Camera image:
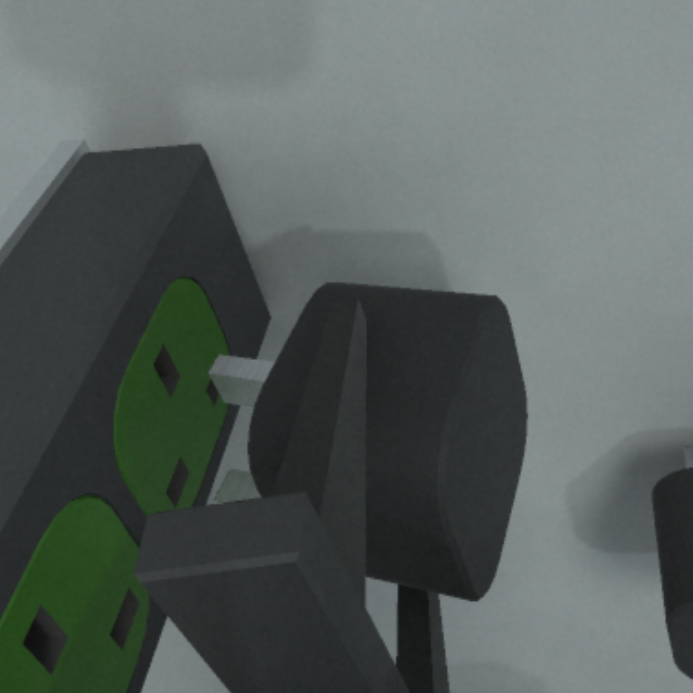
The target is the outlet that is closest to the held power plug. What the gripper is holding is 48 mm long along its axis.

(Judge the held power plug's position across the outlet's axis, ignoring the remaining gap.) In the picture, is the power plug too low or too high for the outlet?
It's too low in the picture.
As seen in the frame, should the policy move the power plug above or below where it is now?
Above
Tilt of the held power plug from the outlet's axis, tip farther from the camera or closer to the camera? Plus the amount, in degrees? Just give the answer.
Farther, 8°
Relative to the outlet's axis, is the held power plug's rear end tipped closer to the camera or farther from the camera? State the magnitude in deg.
Closer, 8°
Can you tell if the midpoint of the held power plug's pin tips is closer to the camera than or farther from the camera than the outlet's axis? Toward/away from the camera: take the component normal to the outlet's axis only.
Closer
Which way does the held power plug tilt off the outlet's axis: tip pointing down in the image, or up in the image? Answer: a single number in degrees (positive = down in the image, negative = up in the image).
-8
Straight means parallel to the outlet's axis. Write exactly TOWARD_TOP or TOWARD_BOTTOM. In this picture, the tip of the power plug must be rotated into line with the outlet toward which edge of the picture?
TOWARD_BOTTOM
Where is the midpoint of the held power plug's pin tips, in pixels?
(234, 405)
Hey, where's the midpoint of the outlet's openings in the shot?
(181, 398)
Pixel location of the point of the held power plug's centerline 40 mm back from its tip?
(445, 437)
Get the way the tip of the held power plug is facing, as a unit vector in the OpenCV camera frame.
[-0.92, -0.02, 0.38]
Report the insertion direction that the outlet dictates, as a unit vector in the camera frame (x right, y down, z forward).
[-0.97, 0.07, 0.21]
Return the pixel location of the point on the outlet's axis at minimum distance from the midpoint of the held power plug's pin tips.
(237, 397)
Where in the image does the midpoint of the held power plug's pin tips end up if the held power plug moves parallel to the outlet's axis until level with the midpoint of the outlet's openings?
(177, 405)
